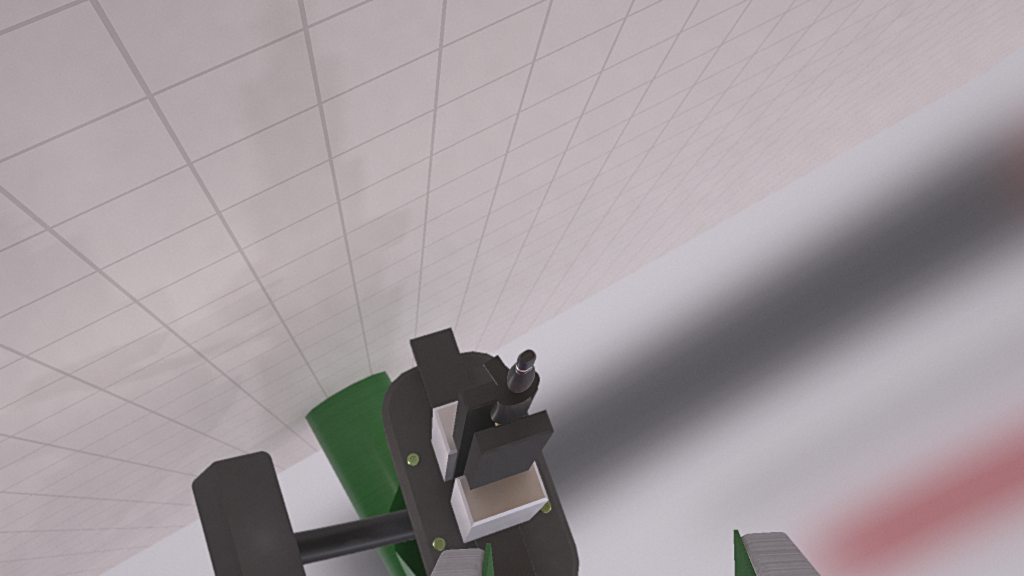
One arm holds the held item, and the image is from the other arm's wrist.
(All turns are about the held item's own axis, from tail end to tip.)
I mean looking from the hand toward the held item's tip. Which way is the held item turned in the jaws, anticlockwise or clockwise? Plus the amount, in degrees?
Clockwise, 15°
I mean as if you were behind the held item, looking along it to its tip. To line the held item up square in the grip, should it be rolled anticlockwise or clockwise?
Anticlockwise
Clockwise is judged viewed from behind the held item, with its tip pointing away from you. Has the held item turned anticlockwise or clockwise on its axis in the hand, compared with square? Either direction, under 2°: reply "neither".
Clockwise
